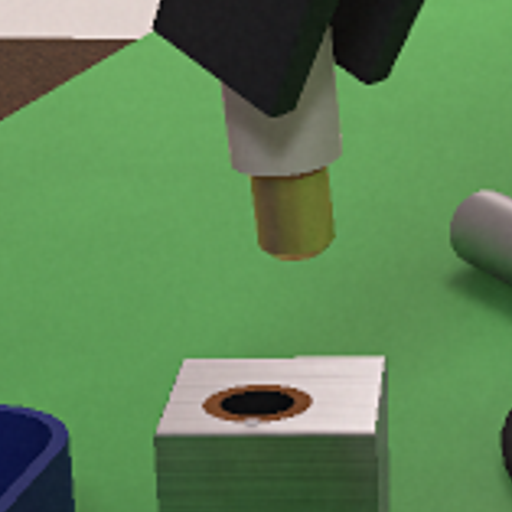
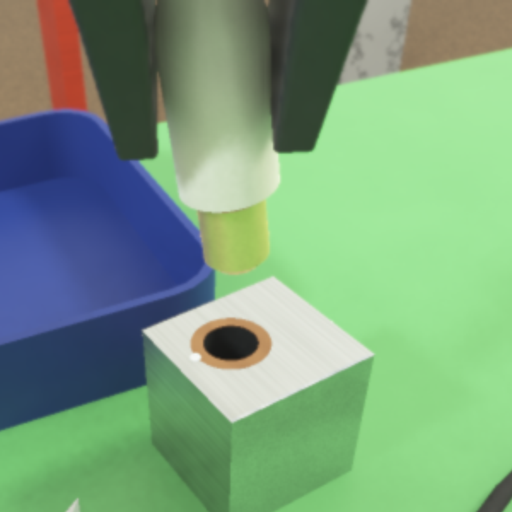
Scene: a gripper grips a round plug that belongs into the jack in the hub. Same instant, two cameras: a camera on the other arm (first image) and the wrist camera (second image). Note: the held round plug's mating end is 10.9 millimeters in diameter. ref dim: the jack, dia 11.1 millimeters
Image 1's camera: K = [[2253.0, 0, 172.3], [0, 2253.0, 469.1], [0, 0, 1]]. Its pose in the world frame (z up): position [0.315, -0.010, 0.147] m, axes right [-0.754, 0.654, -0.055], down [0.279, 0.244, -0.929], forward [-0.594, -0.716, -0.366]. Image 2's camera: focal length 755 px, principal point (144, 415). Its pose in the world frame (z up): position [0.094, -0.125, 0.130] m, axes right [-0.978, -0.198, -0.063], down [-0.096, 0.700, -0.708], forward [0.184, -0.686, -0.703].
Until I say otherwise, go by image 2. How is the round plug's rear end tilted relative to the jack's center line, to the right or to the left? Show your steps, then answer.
Lower end at (237, 261)
30 mm back along its center line: (216, 81)
If it were straight, that would be at (242, 78)
The difference has a component of 26.7 px to the left
At about 7.2 px/mm, that's 26.7 / 7.2 = 3.7 mm
Its rear end leans asin(3.7 / 30) = 7° that way, so its lower end points to the right
Answer: Left

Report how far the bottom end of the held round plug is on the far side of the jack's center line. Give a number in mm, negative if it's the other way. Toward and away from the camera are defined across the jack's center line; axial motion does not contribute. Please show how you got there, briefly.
Image 2: lower end at (237, 261), jack at (230, 342)
Image 1: lower end at (298, 250), jack at (257, 403)
Let g be the gap along the axis, d the offset away from image 2's camera, and s the offset to the right in image 2
s ≈ 0.9 mm
In image 2 it looks 13.6 mm out along the axis: 0.77 g + 0.64 d = 13.6
In image 1 it looks 6.6 mm across the axis (right is positive): -0.74 d + 0.67 s = 6.6
Solving: g = 24.4 mm, d = -8.1 mm
Answer: -8.1
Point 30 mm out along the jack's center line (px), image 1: (248, 204)
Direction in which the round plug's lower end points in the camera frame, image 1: [0.13, 0.88, 0.45]
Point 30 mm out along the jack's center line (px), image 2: (234, 205)
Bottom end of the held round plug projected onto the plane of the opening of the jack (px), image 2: (234, 370)
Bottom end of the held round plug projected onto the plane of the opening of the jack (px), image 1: (303, 412)

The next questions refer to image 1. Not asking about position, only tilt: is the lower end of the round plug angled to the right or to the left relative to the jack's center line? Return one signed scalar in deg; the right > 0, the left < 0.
4

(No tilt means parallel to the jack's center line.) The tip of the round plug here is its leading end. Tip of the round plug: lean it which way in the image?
Left

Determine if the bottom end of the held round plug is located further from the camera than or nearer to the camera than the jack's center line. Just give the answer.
Nearer
